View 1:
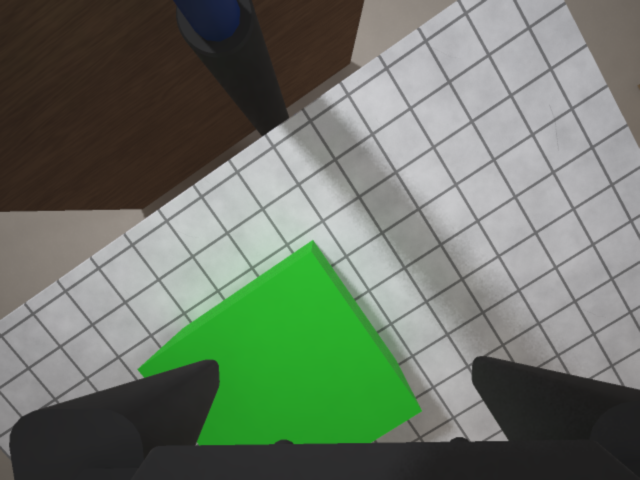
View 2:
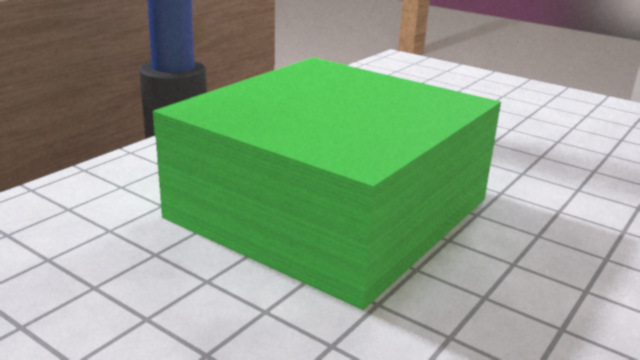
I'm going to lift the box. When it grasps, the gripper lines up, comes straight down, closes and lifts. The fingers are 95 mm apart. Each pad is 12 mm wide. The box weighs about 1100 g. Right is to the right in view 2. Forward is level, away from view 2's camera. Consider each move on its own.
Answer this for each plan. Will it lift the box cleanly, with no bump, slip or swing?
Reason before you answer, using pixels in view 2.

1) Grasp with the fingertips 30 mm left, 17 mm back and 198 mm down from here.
Open fingertips: [259, 94] and [347, 86]
Their height above the table: 70 mm
Way in: clear.
The fingers overlap it by 27 mm from their tips.
They meet a corner or a slope.
That's too steep for friction to hold.
Answer: No

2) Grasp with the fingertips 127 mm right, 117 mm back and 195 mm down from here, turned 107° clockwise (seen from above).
Open fingertips: [465, 110] and [496, 151]
Their height above the table: 74 mm
Way in: clear.
The fingers overlap it by 24 mm from their tips.
They meet a corner or a slope.
That's too steep for friction to hold.
Answer: No
